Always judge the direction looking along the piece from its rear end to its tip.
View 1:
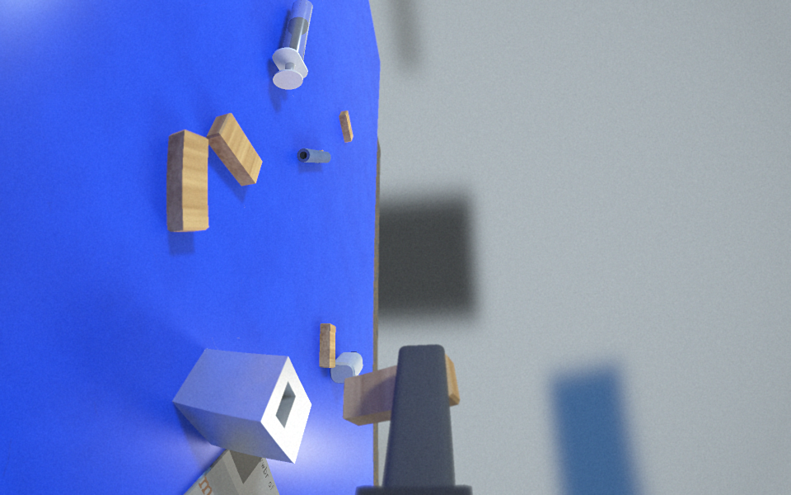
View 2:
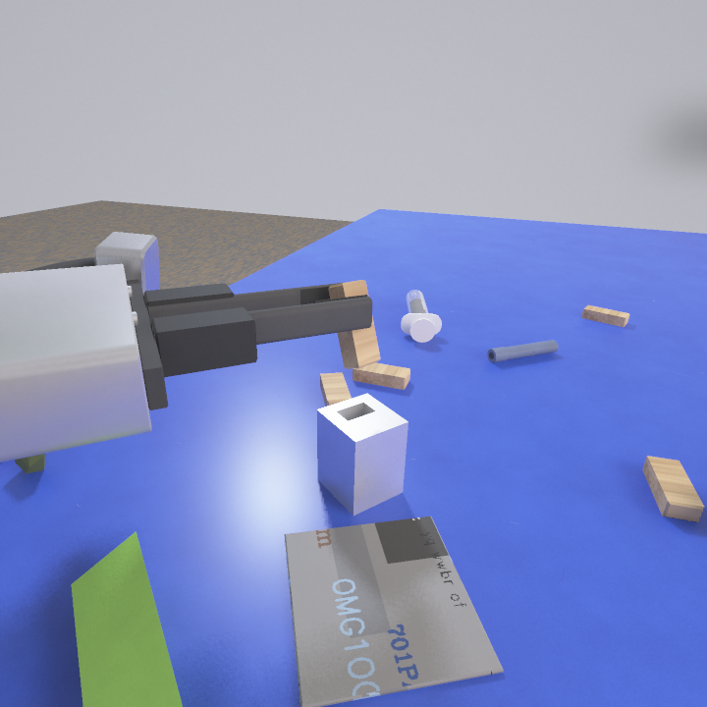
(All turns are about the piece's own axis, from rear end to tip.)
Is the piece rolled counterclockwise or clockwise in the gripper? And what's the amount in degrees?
25° counterclockwise
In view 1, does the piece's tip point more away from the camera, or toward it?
Away
